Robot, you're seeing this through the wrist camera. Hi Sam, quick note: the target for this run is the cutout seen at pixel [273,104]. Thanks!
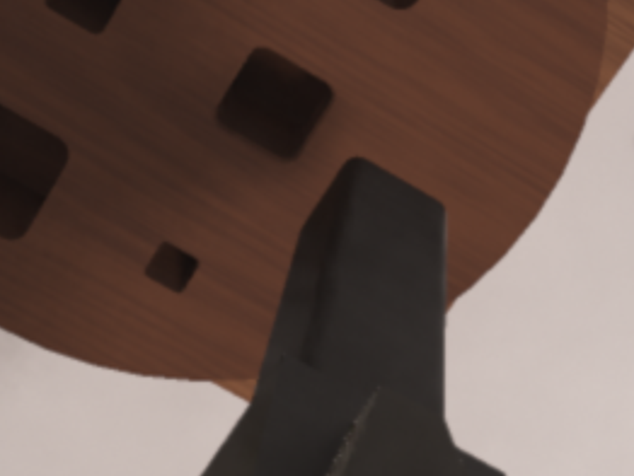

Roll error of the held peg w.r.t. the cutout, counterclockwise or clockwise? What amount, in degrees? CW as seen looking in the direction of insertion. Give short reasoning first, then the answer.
Across its tip, its midline runs from [322, 195] to [421, 252]
Matched to the cutout, that would run from [322, 195] to [421, 252]
So it's rolled about 0°
Answer: 0°
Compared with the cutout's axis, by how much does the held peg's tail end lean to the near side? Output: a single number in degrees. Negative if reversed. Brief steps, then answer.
Tip at [372, 224]
50 mm back along its center line: [344, 413]
If it were straight, that would be at [351, 394]
The difference has a component of 21.2 px to the far side
At about 7.25 px/mm, that's 21.2 / 7.25 = 2.9 mm
Its tail end leans asin(2.9 / 50) = 3° that way, so its tip points to the near side
Answer: -3
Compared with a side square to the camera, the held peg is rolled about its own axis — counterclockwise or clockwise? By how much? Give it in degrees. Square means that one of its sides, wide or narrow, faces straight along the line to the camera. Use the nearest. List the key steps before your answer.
Across its tip, its midline runs from [322, 195] to [421, 252]
Square to the camera, that would run from [314, 215] to [429, 232]
So it's rolled about 24° clockwise
Answer: clockwise, 24°
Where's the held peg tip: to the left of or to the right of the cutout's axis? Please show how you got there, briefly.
Tip at [372, 224], cutout at [273, 104]
Gap along the axis ≈ 54.4 mm
Pushed straight in, it lands at [385, 121]
Its miss has a component of 111.7 px right
Scale that way ≈ 4.59 px/mm
Offset = 111.7 / 4.59 = 24.3 mm
Answer: right
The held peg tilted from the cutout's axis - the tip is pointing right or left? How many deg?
0°
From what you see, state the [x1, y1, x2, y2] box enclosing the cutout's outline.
[209, 41, 337, 165]
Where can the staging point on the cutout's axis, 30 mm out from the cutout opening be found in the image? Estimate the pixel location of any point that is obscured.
[251, 152]
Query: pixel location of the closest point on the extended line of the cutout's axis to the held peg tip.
[227, 202]
